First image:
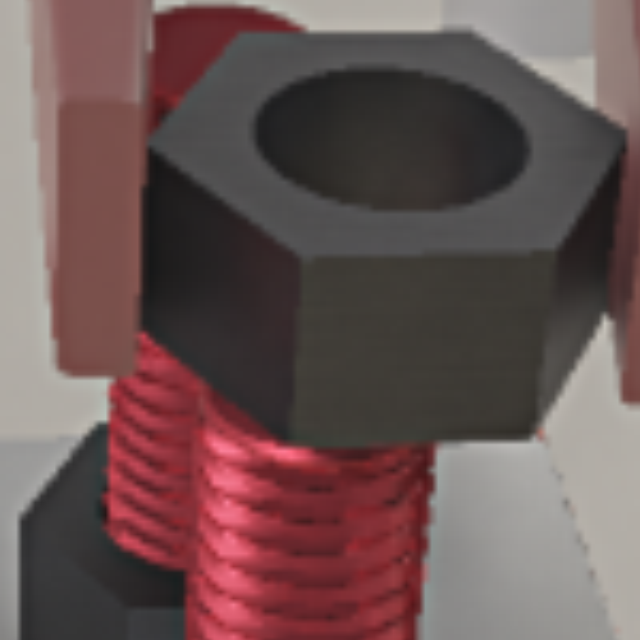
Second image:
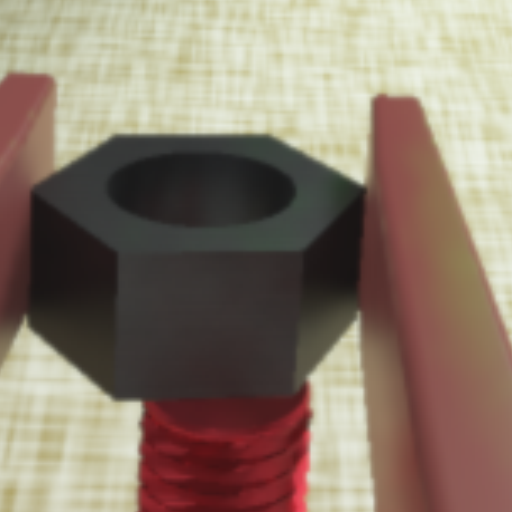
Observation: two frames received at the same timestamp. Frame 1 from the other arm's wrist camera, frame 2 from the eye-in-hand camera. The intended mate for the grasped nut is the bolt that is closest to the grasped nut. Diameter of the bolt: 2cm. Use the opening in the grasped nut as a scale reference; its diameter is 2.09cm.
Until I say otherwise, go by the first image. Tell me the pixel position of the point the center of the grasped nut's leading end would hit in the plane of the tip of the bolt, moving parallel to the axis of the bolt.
[370, 398]
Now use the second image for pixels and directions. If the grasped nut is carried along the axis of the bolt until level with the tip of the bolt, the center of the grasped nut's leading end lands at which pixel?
[193, 377]
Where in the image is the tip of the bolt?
[228, 384]
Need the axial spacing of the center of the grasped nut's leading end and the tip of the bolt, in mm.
7
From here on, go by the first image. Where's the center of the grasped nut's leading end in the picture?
[376, 327]
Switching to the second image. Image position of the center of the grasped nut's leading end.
[195, 325]
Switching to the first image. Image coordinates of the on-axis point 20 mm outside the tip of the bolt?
[334, 168]
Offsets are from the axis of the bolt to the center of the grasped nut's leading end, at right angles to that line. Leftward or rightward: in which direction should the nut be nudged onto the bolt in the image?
Leftward
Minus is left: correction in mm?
-4 mm
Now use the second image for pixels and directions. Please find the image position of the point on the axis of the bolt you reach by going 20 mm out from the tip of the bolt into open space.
[236, 225]
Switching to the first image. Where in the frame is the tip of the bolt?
[319, 388]
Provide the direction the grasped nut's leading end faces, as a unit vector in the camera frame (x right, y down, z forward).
[-0.09, 0.76, 0.64]
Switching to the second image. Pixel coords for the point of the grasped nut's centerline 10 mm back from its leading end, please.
[199, 245]
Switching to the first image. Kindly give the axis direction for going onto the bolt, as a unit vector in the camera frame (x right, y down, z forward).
[-0.09, 0.78, 0.62]
